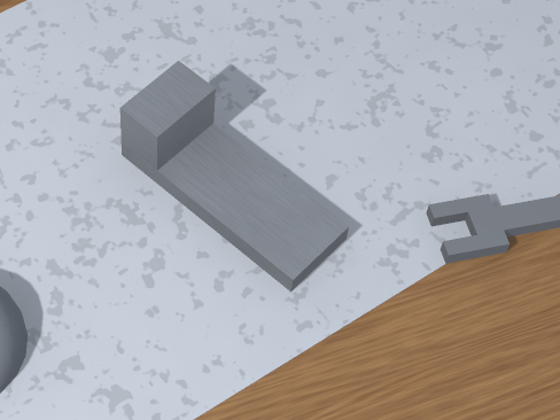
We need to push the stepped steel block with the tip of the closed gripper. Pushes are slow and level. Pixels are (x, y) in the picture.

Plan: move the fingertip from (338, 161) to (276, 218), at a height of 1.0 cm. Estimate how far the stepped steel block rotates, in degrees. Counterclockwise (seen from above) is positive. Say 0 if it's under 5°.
-21
